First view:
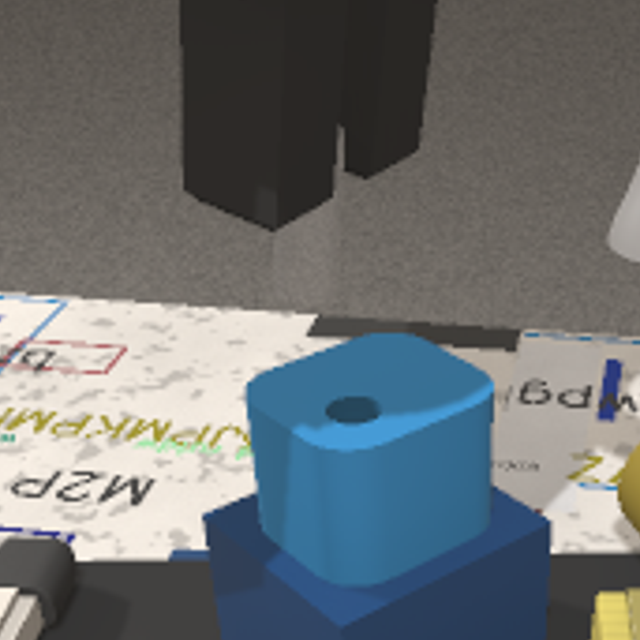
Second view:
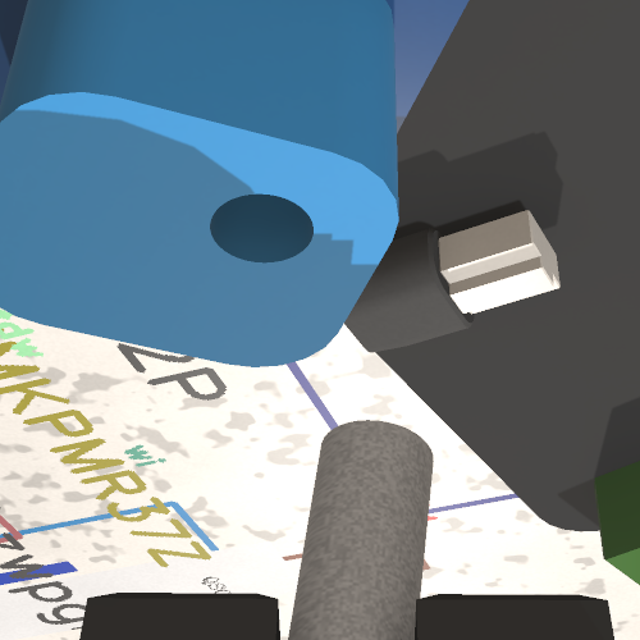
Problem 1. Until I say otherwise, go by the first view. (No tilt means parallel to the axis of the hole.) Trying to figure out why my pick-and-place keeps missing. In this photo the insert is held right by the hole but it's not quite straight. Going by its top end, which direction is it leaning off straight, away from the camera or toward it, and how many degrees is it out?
Away from the camera, 3.8°
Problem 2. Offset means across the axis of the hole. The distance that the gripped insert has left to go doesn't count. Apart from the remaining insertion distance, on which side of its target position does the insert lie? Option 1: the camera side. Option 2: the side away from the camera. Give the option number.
1
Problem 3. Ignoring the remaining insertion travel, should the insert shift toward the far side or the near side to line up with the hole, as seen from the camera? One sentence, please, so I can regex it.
It should shift toward the far side.
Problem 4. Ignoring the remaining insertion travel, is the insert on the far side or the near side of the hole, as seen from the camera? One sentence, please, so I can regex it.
It is on the near side.
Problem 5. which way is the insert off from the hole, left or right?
left
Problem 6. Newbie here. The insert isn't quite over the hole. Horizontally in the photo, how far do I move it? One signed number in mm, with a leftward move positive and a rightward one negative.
-6.1 mm
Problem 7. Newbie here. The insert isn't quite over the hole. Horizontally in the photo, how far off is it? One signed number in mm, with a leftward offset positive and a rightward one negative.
+6.1 mm
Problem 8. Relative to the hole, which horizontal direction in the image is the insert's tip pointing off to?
Left
